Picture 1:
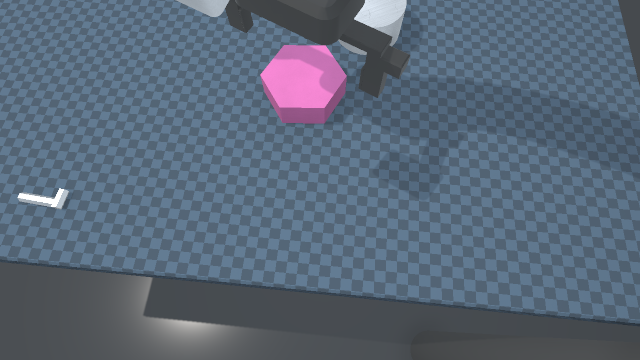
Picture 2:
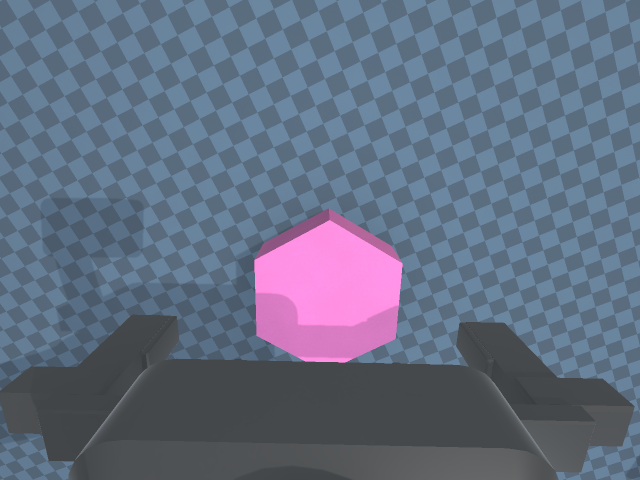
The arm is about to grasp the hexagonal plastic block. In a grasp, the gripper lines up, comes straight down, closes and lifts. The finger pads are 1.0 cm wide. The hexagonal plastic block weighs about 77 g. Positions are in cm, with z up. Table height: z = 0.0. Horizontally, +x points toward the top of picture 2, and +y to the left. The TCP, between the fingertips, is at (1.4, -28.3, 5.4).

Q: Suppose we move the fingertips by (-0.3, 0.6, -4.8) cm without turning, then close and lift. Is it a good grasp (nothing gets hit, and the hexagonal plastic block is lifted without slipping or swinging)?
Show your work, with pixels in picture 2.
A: Open fingertips: (204, 283) and (408, 288)
Their height above the table: 0.6 cm
Way in: clear.
The fingers overlap it by 1.9 cm from their tips.
Width at the pads: 6.2 cm
Once gripped, the pads press on it head-on.
Weight: about 77 g
Center of mass: (326, 289), 0.2 cm horizontally from the middle of where it's gripped
The pads can hold that.
Answer: Yes

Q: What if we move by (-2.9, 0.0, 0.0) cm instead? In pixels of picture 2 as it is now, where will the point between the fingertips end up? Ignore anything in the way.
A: (318, 398)

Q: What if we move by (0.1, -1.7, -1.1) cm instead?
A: (363, 313)

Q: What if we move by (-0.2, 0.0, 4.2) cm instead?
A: (316, 425)

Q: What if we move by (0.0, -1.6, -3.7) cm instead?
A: (353, 288)
